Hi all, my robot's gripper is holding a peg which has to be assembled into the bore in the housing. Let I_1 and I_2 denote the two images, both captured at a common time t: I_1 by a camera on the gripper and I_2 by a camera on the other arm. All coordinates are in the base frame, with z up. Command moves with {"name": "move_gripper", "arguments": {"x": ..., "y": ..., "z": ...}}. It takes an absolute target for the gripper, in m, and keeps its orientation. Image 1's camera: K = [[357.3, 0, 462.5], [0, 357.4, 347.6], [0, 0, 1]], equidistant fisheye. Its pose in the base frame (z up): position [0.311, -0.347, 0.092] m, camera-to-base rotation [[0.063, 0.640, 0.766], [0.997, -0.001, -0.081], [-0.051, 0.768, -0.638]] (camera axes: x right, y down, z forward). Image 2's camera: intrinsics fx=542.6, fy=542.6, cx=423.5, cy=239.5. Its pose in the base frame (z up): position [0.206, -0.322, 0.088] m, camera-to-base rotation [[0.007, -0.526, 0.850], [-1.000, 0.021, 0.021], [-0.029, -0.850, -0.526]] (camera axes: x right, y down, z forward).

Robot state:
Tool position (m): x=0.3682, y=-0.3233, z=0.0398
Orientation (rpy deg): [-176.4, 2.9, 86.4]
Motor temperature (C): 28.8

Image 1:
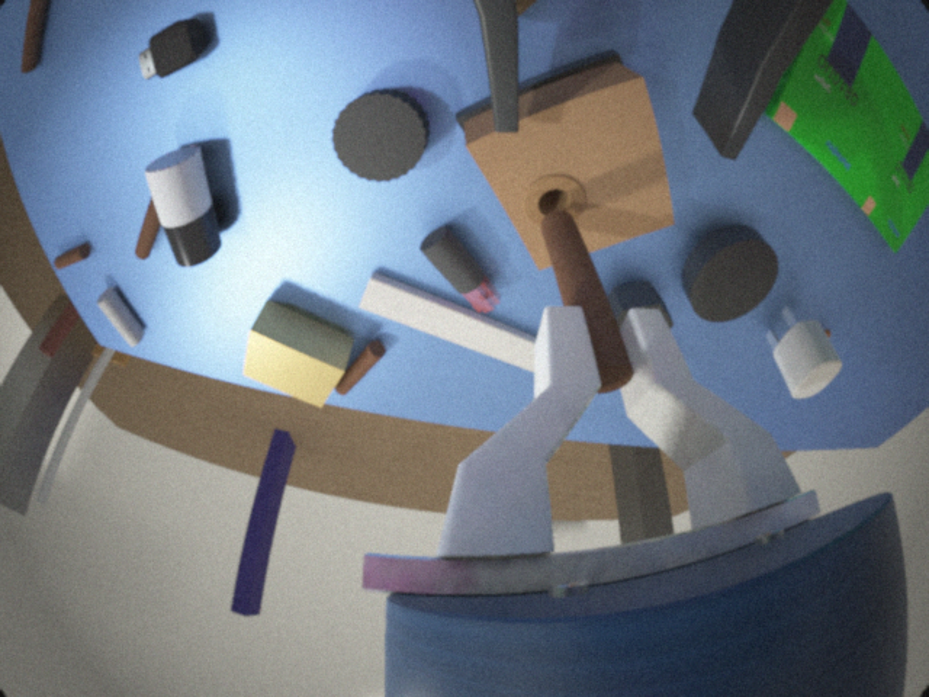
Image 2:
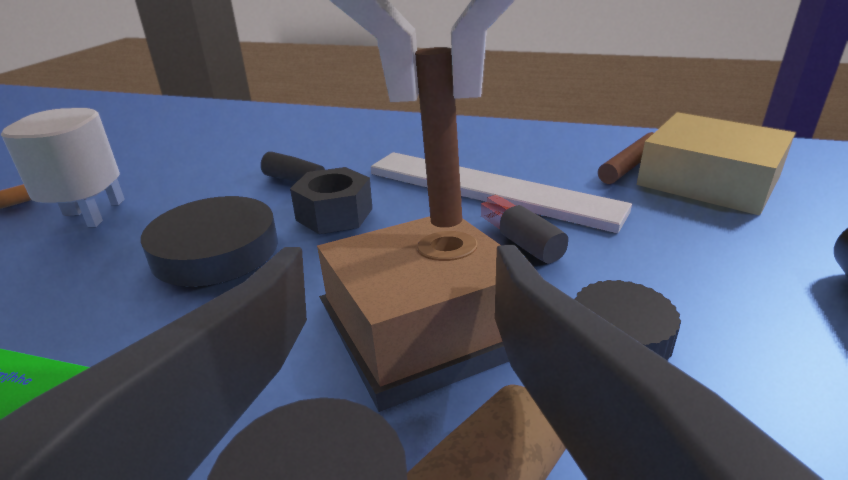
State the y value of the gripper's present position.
-0.3233
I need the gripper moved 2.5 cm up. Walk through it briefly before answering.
Now at x=0.3682, y=-0.3233, z=0.0398
Move by x=0.0000, y=0.0000, z=0.0250
x: 0.3682 + 0.0000 = 0.3682
y: -0.3233 + 0.0000 = -0.3233
z: 0.0398 + 0.0250 = 0.0648
Answer: {"name": "move_gripper", "arguments": {"x": 0.3682, "y": -0.3233, "z": 0.0648}}
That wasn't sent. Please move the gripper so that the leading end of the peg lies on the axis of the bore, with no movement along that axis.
{"name": "move_gripper", "arguments": {"x": 0.3651, "y": -0.3230, "z": 0.0401}}
